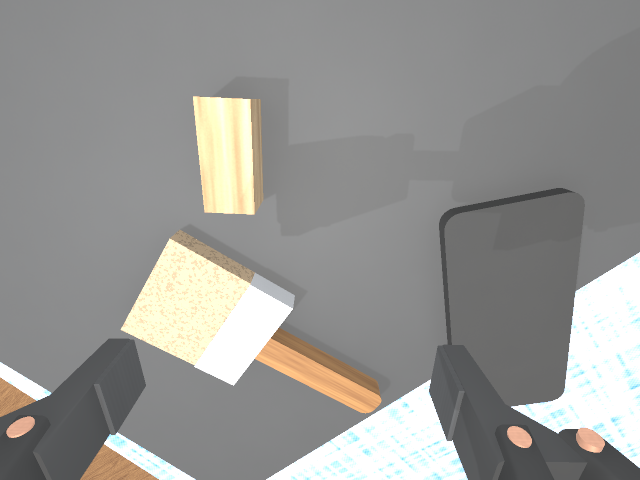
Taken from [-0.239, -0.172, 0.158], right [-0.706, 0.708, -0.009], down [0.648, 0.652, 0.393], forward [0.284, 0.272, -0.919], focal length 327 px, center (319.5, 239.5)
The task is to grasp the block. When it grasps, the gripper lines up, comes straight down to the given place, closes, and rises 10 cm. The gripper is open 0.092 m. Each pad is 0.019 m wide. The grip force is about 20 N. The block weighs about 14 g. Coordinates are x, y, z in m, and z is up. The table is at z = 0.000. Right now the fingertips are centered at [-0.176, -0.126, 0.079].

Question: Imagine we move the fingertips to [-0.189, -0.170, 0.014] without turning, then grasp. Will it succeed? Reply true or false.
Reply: true

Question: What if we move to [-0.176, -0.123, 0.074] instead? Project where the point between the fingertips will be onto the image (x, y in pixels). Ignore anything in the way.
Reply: [295, 359]

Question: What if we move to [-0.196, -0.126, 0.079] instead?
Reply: [332, 329]
